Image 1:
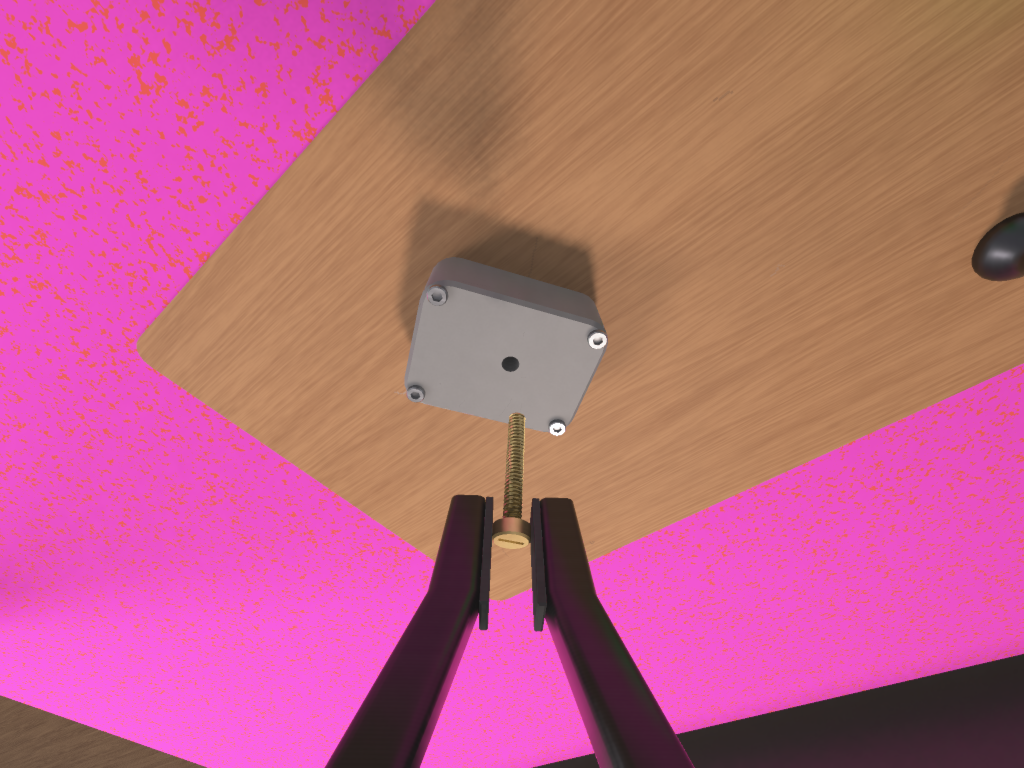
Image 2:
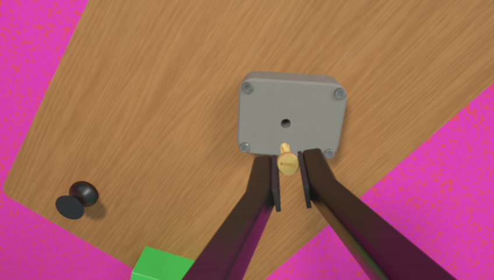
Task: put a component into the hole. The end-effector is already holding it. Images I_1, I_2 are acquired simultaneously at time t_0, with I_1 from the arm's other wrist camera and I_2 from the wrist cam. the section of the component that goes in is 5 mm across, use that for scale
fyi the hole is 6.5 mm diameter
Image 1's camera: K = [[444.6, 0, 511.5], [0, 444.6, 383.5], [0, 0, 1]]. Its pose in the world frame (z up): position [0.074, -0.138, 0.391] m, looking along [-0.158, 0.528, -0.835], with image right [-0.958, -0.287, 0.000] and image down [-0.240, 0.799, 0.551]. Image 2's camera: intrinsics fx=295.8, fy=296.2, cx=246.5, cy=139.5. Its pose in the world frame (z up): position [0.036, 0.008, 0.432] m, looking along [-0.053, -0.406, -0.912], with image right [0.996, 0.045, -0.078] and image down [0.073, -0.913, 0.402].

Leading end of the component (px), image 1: (517, 417)
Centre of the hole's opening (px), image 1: (510, 364)
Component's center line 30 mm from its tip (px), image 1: (512, 510)
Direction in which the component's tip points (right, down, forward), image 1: [0.05, -0.74, 0.68]
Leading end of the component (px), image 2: (284, 147)
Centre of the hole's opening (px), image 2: (285, 123)
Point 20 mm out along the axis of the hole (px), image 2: (287, 135)
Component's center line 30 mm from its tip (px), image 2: (287, 160)
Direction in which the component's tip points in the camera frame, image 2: [0.09, -0.17, 0.98]
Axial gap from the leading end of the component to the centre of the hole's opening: 33 mm
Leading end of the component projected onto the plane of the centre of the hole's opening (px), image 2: (282, 125)
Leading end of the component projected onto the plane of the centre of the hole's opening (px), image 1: (516, 361)
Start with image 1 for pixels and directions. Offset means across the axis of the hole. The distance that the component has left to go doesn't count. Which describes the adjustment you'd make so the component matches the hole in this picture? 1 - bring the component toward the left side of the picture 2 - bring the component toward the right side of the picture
1
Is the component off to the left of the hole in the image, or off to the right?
It's off to the right.
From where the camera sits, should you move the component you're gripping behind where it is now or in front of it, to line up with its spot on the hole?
Behind
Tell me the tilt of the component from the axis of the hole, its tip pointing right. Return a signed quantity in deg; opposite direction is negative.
3
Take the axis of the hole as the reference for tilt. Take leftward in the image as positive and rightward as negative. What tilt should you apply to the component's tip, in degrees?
3°
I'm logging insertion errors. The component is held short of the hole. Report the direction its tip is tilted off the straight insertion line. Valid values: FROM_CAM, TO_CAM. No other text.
TO_CAM
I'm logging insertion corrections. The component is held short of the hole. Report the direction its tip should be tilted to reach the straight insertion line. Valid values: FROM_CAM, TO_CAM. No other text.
FROM_CAM
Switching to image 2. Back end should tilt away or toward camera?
away
